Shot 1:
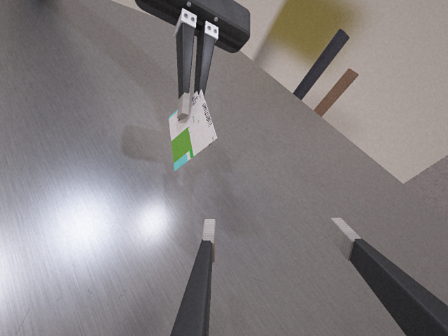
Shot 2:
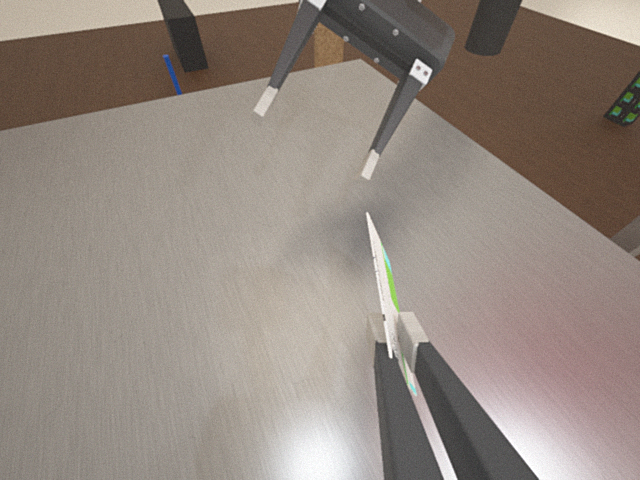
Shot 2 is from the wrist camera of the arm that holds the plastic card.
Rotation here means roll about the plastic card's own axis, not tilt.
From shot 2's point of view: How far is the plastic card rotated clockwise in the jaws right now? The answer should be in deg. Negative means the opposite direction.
-23.8
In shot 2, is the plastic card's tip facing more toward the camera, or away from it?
away
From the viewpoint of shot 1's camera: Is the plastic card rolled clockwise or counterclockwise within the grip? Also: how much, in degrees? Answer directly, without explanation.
clockwise, 23.8 degrees
